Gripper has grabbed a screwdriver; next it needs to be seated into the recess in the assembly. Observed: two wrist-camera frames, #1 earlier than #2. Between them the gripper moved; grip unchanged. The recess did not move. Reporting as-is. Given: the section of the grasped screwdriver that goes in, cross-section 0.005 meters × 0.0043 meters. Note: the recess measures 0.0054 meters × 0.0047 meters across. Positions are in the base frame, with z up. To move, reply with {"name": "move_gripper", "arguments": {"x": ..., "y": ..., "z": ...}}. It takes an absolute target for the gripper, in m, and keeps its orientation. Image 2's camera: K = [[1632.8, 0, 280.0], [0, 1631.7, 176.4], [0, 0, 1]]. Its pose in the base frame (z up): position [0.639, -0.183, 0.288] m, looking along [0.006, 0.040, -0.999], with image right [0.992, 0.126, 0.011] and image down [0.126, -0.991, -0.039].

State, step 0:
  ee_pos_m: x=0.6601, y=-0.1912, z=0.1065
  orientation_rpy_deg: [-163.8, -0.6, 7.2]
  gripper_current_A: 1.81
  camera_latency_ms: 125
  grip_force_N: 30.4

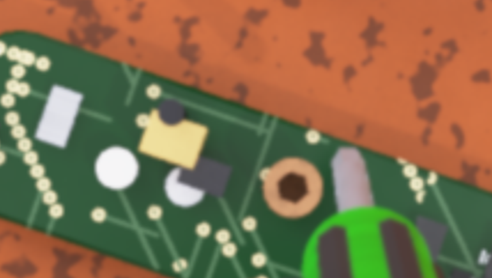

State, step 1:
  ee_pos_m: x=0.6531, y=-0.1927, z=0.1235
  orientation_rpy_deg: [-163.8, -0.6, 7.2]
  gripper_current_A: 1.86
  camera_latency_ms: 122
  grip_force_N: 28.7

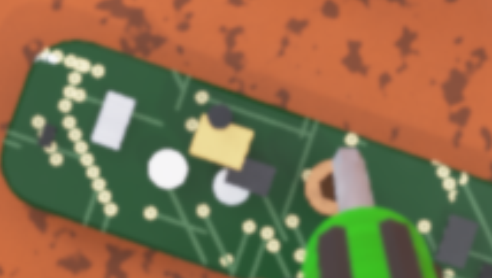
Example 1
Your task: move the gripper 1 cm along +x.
{"name": "move_gripper", "arguments": {"x": 0.6631, "y": -0.1927, "z": 0.1235}}
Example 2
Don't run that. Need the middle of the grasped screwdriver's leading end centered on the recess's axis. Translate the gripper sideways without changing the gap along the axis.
{"name": "move_gripper", "arguments": {"x": 0.6522, "y": -0.1963, "z": 0.1235}}
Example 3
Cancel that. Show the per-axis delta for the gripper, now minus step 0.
x=-0.0070, y=-0.0015, z=0.0170
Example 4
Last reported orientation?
[-163.8, -0.6, 7.2]
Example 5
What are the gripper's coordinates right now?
x=0.6531, y=-0.1927, z=0.1235
